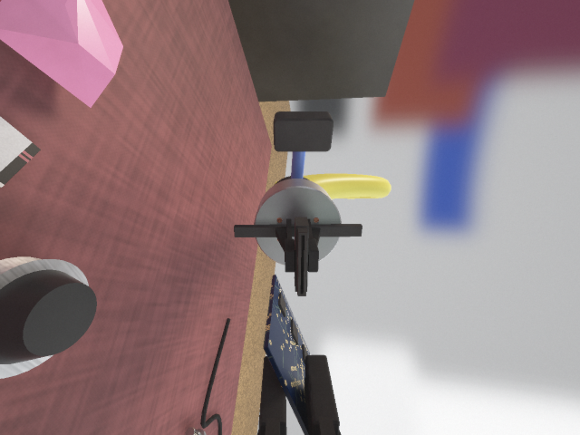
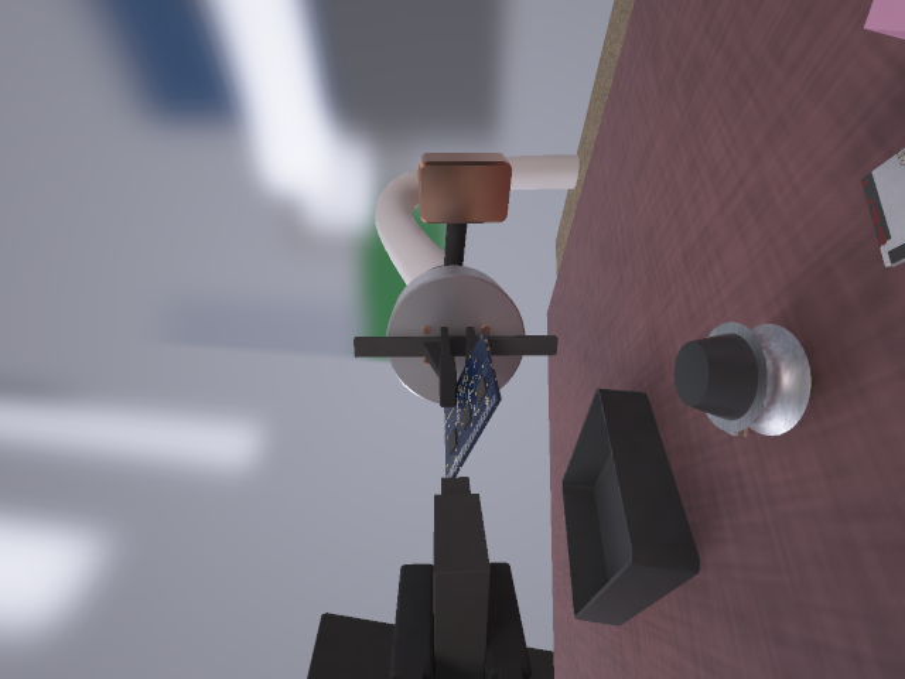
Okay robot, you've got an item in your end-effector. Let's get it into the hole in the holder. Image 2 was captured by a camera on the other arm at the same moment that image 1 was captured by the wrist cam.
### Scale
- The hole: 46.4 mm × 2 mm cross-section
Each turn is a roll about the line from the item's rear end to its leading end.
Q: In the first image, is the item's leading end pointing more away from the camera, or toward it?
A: away

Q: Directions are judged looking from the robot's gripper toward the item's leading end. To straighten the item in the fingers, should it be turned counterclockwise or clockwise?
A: clockwise
